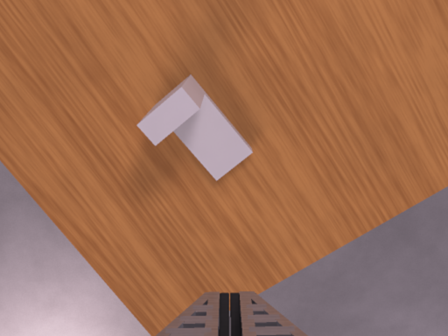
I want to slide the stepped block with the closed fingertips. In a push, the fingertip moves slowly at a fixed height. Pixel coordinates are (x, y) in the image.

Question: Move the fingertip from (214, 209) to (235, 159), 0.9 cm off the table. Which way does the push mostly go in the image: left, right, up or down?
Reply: up

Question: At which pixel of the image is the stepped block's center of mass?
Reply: (188, 118)

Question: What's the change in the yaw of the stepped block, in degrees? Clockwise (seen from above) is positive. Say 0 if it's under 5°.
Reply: -19
